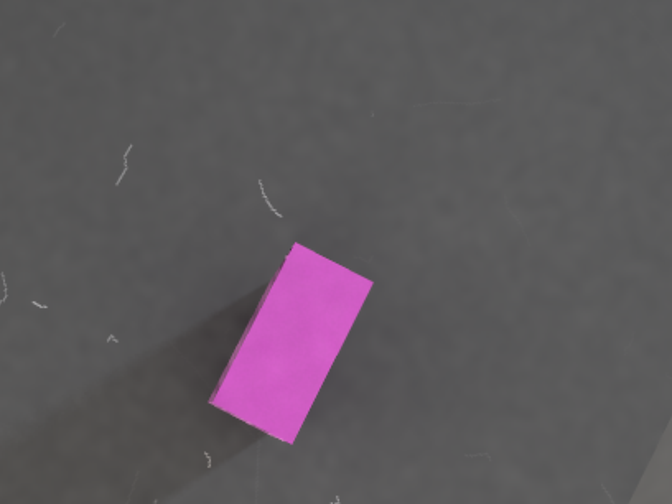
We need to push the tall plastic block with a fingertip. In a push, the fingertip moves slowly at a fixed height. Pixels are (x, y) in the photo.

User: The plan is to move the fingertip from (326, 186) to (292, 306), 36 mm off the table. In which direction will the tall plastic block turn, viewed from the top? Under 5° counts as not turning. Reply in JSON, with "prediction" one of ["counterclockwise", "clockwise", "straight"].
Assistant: {"prediction": "straight"}
